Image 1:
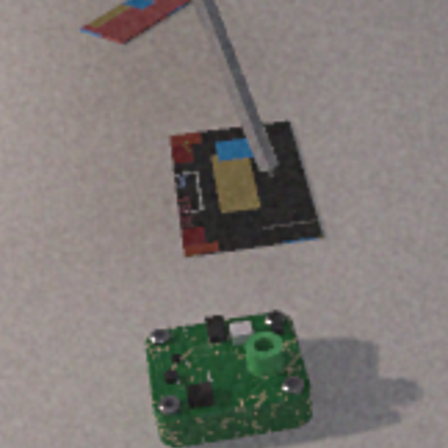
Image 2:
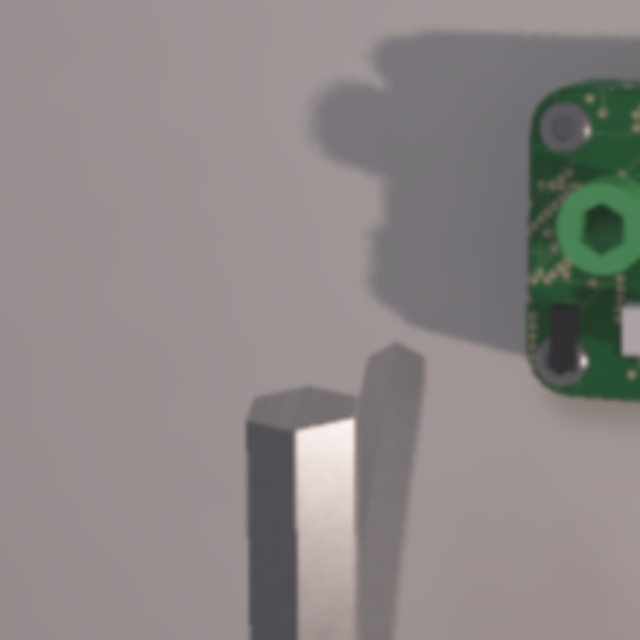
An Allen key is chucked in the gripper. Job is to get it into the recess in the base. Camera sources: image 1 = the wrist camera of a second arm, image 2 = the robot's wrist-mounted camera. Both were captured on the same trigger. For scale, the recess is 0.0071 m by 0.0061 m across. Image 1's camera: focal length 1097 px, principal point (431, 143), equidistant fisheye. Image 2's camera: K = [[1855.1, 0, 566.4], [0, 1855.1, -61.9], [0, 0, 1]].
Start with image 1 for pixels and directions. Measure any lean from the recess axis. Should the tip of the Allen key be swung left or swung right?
It should be swung left.
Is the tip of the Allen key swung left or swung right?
It's swung right.
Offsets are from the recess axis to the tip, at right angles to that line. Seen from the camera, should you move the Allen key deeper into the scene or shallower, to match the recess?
Shallower
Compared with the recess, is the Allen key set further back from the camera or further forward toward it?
Further back
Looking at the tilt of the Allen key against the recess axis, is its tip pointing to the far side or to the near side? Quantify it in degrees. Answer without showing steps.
near side, 5°
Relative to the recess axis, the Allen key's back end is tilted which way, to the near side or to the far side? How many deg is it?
far side, 5°
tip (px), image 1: (268, 166)
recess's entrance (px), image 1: (263, 344)
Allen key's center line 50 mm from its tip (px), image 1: (207, 10)
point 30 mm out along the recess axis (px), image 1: (256, 272)
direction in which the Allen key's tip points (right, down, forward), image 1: [0.26, 0.83, 0.50]
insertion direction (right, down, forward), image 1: [-0.02, 0.83, 0.55]
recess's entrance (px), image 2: (601, 229)
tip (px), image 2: (396, 371)
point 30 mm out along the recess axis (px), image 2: (547, 271)
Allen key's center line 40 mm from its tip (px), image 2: (365, 560)
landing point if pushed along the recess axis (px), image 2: (550, 255)
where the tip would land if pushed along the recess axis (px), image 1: (282, 333)
